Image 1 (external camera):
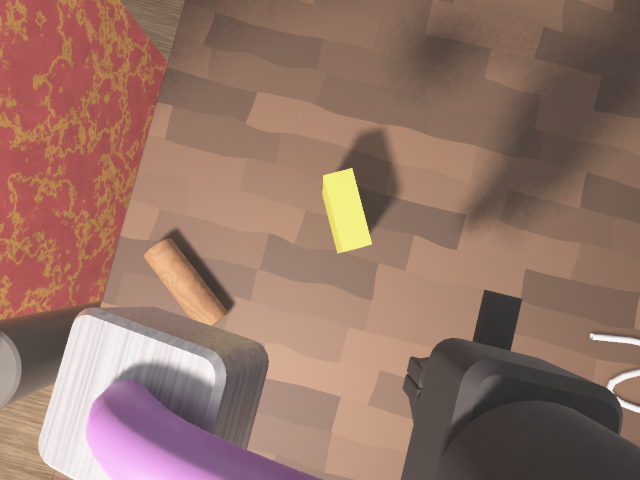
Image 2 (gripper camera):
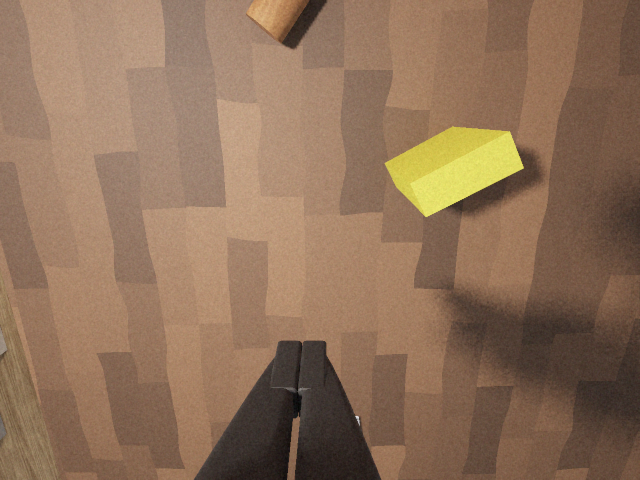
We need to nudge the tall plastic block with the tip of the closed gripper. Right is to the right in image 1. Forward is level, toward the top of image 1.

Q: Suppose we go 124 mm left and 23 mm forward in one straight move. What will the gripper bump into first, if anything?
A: Nothing
